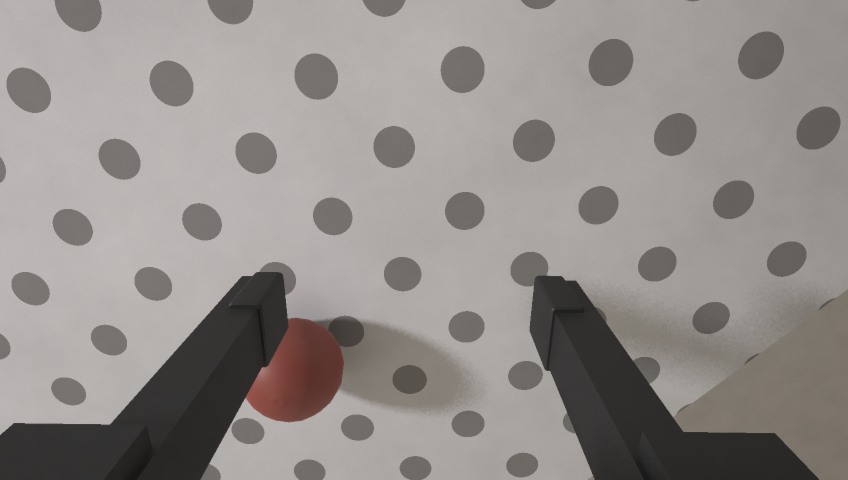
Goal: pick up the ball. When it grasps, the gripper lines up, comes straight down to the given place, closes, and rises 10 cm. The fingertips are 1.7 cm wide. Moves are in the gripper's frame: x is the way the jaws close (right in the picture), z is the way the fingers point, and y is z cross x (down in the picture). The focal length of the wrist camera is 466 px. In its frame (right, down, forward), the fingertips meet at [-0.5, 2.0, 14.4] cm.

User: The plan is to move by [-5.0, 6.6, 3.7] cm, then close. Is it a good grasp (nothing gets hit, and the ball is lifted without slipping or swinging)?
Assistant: Yes.

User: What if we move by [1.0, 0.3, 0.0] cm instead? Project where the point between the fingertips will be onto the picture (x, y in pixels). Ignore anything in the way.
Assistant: [440, 311]

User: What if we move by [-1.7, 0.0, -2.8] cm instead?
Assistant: [338, 354]

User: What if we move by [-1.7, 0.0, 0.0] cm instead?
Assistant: [353, 302]

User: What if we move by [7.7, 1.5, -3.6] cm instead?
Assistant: [712, 428]
